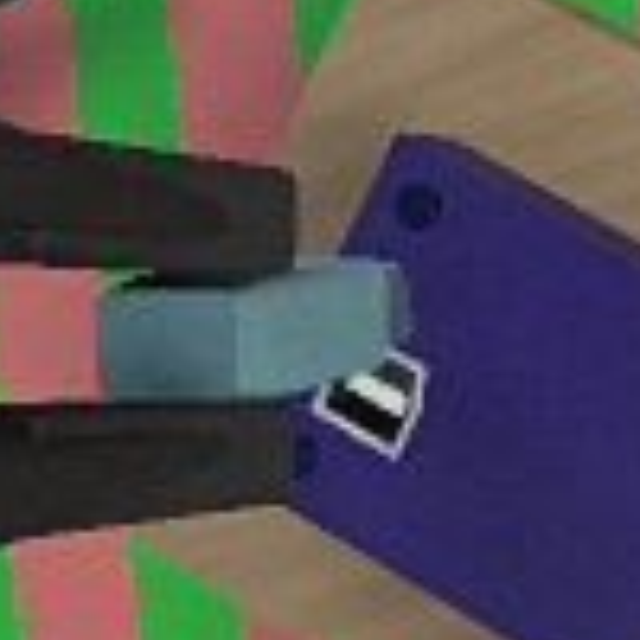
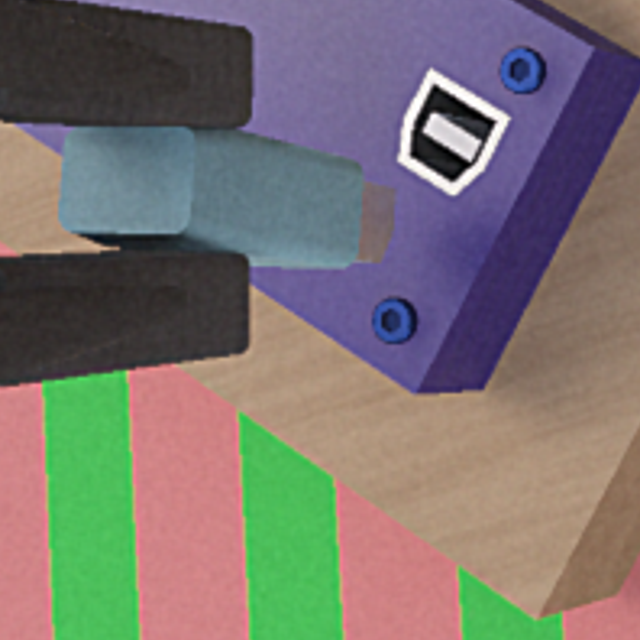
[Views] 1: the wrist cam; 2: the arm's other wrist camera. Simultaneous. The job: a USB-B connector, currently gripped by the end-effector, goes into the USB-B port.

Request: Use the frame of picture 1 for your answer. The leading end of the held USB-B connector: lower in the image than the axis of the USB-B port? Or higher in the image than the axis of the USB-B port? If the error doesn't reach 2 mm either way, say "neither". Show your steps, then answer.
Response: Tip at (373, 301), USB-B port at (374, 392)
Gap along the axis ≈ 9.6 mm
Pushed straight in, it lands at (412, 298)
Its miss has a component of 88.3 px toward the top of the picture
Scale that way ≈ 9.95 px/mm
Offset = 88.3 / 9.95 = 8.9 mm
So: higher
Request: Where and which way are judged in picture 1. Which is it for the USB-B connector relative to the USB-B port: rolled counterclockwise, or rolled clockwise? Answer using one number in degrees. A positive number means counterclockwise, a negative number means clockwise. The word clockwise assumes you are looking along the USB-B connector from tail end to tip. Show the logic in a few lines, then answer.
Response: Across its tip, its midline runs from (371, 263) to (374, 339)
Matched to the USB-B port, that would run from (388, 268) to (357, 334)
So it's rolled about 28° counterclockwise
So: 28
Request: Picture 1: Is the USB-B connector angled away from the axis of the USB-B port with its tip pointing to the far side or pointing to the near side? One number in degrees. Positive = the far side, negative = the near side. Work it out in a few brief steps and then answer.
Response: Tip at (373, 301)
30 mm back along its center line: (214, 334)
If it were straight, that would be at (223, 313)
The difference has a component of 11.8 px to the far side
At about 11.15 px/mm, that's 11.8 / 11.15 = 1.1 mm
Its tail end leans asin(1.1 / 30) = 2° that way, so its tip points to the near side
So: -2
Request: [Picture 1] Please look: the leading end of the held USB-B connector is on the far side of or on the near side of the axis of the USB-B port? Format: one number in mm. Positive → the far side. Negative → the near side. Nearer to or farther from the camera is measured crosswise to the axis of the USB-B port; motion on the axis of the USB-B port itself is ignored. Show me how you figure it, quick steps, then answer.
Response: Picture 1: tip at (373, 301), USB-B port at (374, 392)
Picture 2: tip at (358, 225), USB-B port at (448, 135)
Let g be the gap along the axis, d the offset away from picture 1's camera, and s the offset downward in picture 1
s ≈ -8.9 mm
In picture 1 it looks -1.5 mm out along the axis: 0.41 g + 0.91 d + 0.04 s = -1.5
In picture 2 it looks 7.1 mm out along the axis: 0.49 g - 0.84 d + 0.24 s = 7.1
Solving: g = 9.4 mm, d = -5.5 mm
So: -5.5
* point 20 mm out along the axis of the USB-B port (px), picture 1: (284, 408)
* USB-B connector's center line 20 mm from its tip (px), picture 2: (246, 203)
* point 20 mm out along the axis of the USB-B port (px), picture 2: (343, 118)
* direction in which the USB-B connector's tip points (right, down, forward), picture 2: [0.32, 0.13, 0.94]
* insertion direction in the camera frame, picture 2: [0.35, 0.07, 0.94]
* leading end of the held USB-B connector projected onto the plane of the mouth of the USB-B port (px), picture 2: (407, 229)
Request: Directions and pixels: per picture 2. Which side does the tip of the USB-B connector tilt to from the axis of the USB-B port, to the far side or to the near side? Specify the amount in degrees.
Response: far side, 1°
